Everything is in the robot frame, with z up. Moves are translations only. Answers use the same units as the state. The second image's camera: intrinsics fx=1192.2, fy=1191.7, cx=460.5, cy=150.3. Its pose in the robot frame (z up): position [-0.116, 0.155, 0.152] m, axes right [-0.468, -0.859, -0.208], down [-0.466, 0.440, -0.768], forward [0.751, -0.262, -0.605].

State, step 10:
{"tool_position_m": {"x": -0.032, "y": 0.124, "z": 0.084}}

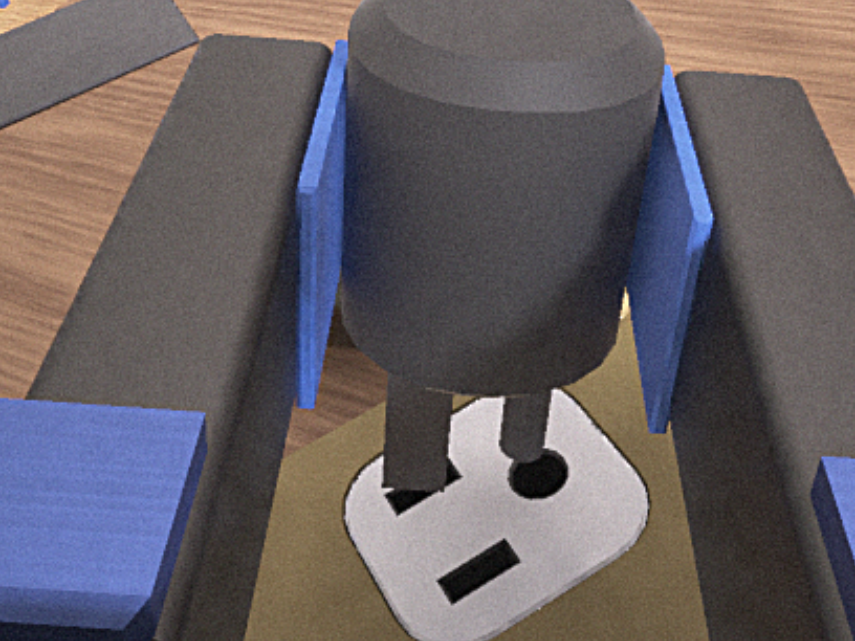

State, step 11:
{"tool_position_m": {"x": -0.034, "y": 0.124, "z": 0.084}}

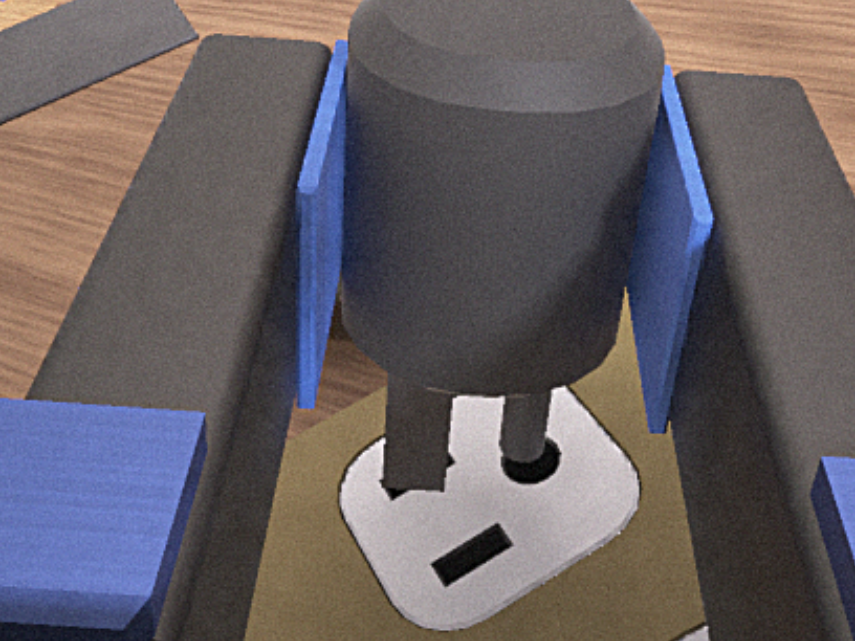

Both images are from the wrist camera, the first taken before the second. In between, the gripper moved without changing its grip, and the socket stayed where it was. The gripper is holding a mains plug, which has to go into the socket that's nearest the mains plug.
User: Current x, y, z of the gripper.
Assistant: {"x": -0.034, "y": 0.124, "z": 0.084}
